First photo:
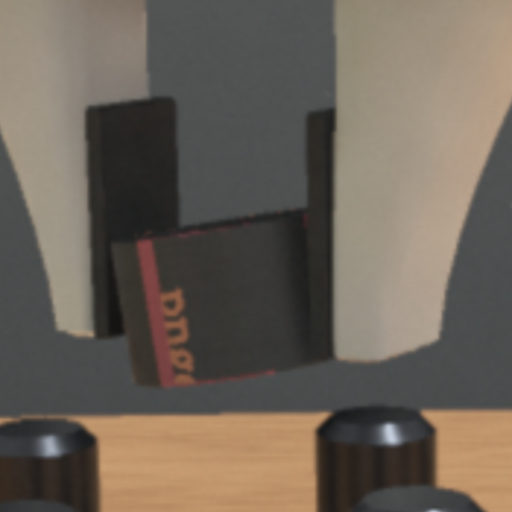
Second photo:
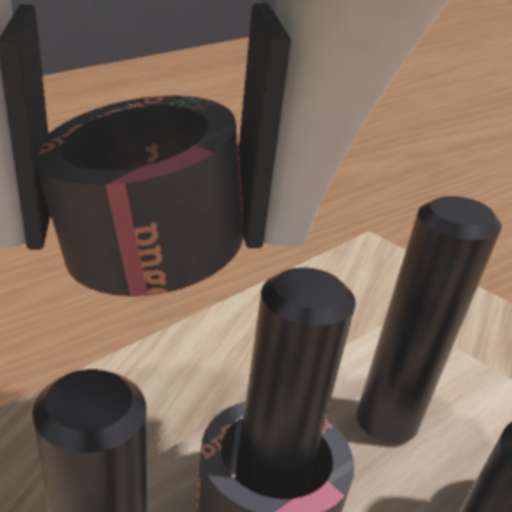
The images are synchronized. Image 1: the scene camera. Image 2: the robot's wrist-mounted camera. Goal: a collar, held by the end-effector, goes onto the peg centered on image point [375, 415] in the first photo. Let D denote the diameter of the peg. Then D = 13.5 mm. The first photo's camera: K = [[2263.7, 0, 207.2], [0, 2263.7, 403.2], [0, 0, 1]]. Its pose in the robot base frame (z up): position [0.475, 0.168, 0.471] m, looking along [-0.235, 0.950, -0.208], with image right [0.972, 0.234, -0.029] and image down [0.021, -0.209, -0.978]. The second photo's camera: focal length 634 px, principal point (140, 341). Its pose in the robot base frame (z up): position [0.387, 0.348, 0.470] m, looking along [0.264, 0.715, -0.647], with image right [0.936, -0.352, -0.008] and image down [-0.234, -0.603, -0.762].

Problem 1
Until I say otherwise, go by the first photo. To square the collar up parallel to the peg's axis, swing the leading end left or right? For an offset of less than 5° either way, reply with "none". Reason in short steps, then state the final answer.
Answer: Leading end at (247, 365)
10 mm back along its center line: (234, 281)
If it were straight, that would be at (245, 281)
The difference has a component of 11.6 px left
At about 8.48 px/mm, that's 11.6 / 8.48 = 1.4 mm
Its top leans asin(1.4 / 10) = 8° that way, so its leading end points right
Answer: left
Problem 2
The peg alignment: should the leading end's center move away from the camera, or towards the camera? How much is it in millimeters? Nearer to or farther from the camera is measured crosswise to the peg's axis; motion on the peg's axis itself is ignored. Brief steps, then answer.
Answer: The first photo: leading end at (247, 365), peg at (375, 415)
The second photo: leading end at (153, 242), peg at (309, 286)
Let g be the gap along the axis, d the offset away from the first photo's camera, and s the offset to the right in the first photo
s ≈ -14.4 mm
In the first photo it looks 6.2 mm out along the axis: 0.98 g + 0.21 d + 0.01 s = 6.2
In the second photo it looks -23.8 mm across the axis (right is positive): -0.76 d + 0.65 s = -23.8
Solving: g = 2.4 mm, d = 19.0 mm
Answer: 19.0 mm towards
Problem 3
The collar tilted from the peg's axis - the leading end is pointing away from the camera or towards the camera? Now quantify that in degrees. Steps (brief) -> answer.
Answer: If it were straight, the collar would be seen about 79° from end-on
It's seen about 84° from end-on
Its top leans 84 - 79 = 5° away from the camera, so its leading end points towards the camera
Answer: 5° towards
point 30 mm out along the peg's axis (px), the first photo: (371, 143)
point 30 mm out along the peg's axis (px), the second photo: (353, 67)
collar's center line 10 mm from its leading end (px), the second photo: (142, 182)
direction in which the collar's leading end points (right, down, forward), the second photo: [0.17, 0.75, 0.64]
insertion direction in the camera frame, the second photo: [0.01, 0.76, 0.65]
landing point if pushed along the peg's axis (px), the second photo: (153, 255)
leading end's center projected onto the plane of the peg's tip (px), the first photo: (248, 383)
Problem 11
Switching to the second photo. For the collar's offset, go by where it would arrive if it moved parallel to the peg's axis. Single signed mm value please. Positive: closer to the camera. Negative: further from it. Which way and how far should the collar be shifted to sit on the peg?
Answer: 4.8
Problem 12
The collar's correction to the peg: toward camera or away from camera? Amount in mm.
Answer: Toward camera, 4.8 mm.
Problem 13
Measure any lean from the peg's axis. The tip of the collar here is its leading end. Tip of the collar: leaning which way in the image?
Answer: Right
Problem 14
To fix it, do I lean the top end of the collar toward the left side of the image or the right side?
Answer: Right side
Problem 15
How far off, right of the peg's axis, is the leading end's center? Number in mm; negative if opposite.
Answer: -23.3
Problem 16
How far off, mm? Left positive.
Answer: 23.3 mm
